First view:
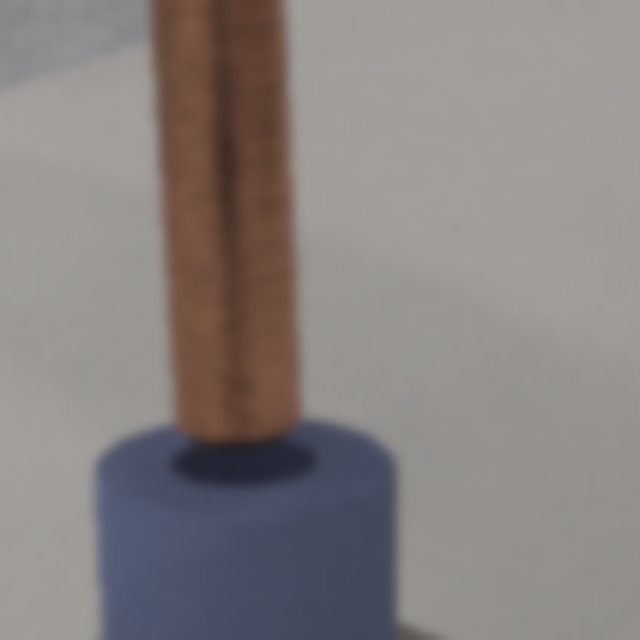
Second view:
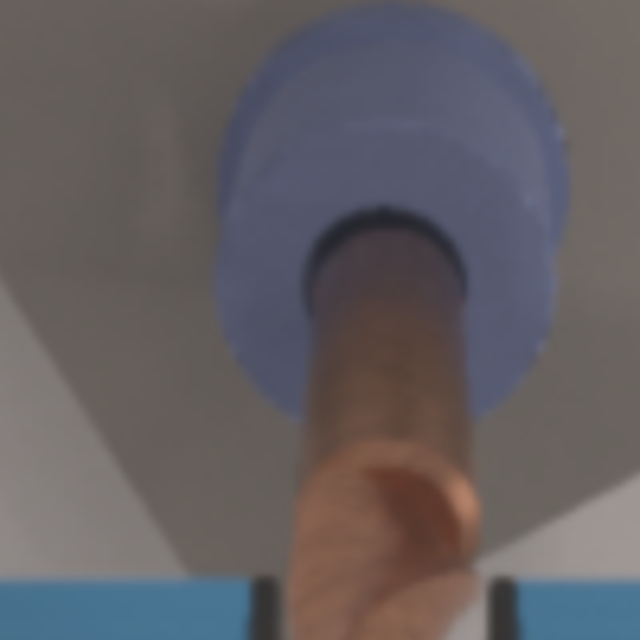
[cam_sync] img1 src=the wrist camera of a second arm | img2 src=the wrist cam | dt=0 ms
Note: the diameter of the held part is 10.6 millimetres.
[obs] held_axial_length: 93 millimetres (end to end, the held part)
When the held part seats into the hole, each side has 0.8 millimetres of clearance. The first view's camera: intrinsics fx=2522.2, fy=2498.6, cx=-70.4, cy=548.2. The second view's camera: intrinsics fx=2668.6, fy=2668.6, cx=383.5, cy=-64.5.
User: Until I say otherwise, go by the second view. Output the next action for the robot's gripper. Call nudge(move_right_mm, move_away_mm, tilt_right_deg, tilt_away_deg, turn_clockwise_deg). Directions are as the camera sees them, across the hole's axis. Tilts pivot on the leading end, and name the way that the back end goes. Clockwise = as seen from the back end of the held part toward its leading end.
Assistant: nudge(-0.3, 0.3, -1, 0, 0)
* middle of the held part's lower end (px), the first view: (238, 430)
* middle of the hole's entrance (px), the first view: (243, 461)
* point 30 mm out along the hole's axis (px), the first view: (234, 103)
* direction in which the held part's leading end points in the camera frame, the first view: [0.09, 0.92, 0.38]
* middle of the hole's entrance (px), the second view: (384, 286)
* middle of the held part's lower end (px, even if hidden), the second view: (388, 295)
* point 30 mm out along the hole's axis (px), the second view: (371, 442)
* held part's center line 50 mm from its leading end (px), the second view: (386, 597)
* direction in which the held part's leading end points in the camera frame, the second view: [0.00, -0.19, 0.98]
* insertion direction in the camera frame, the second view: [0.03, -0.19, 0.98]
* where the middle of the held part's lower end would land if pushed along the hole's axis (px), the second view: (389, 283)
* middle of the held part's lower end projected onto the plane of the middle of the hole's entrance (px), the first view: (239, 462)
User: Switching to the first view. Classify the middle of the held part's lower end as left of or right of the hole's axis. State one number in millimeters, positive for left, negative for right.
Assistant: 0.3
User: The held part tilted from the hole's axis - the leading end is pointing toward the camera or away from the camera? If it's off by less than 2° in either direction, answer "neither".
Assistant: neither
